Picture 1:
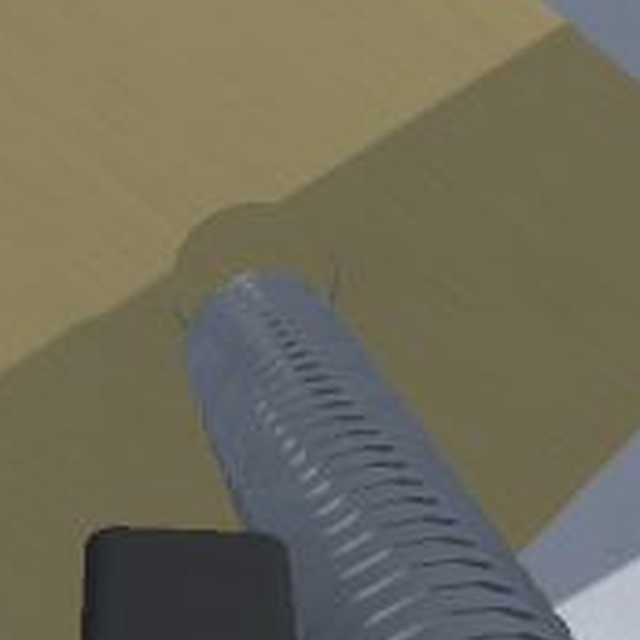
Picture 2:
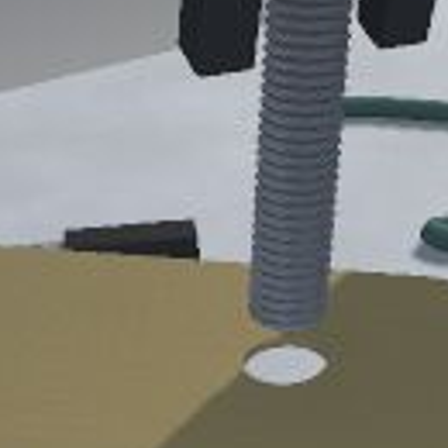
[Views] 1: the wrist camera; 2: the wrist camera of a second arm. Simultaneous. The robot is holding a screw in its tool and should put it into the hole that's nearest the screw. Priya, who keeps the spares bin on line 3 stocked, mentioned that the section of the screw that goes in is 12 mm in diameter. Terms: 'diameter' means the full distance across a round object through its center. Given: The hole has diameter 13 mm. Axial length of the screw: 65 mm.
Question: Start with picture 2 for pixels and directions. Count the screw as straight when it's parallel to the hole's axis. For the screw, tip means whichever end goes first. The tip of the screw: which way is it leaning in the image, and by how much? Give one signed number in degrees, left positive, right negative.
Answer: 5°
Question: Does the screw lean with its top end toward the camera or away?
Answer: away
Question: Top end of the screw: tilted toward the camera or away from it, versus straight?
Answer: Away
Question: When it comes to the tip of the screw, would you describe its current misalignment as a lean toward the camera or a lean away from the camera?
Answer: Toward
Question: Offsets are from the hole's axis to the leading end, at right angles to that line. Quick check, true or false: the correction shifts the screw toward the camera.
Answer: False
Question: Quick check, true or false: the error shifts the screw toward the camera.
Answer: True
